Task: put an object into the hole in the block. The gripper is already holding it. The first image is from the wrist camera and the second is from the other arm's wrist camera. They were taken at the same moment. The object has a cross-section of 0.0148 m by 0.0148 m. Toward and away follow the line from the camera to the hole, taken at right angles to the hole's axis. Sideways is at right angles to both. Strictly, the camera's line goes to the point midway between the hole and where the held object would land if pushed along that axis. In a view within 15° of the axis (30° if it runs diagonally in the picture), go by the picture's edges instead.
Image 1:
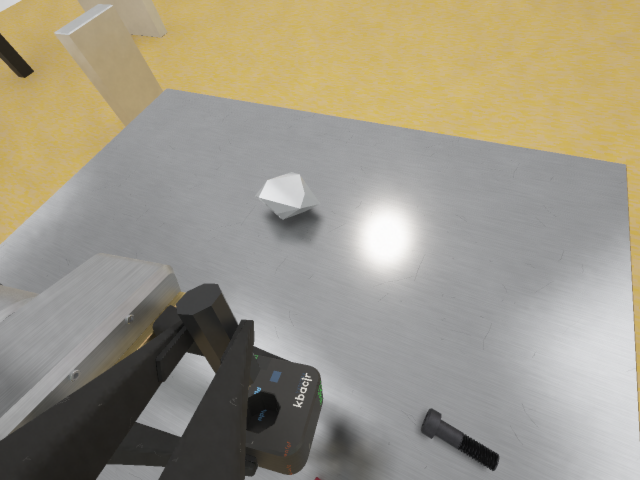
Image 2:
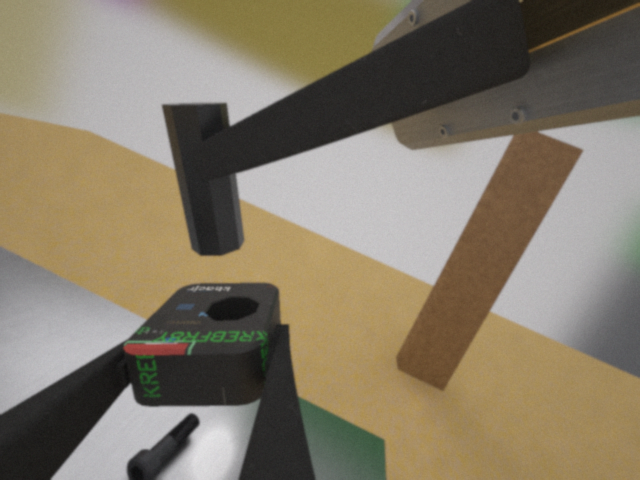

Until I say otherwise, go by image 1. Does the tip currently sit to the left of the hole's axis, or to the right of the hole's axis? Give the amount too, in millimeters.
Left, 1.9 mm
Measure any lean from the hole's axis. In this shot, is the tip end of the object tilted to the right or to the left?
It's tilted to the right.
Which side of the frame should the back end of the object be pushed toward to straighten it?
Right
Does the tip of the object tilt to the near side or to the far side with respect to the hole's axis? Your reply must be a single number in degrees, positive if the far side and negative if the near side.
-6
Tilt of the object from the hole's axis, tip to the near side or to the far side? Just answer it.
Near side
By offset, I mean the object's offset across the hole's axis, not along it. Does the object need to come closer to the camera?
Yes.
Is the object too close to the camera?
No.
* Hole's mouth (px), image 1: [259, 410]
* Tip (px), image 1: [241, 373]
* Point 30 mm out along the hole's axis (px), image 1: [245, 369]
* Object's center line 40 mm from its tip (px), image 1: [199, 300]
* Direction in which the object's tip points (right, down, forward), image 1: [0.23, 0.83, 0.50]
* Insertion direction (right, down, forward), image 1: [0.07, 0.83, 0.56]
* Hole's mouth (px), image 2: [233, 307]
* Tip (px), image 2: [218, 244]
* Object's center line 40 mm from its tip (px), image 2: [195, 106]
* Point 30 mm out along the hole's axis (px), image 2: [224, 222]
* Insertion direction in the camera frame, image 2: [0.01, 0.96, 0.27]
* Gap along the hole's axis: 23.8 mm
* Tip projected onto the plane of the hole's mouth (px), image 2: [225, 312]
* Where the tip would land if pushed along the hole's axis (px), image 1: [252, 405]
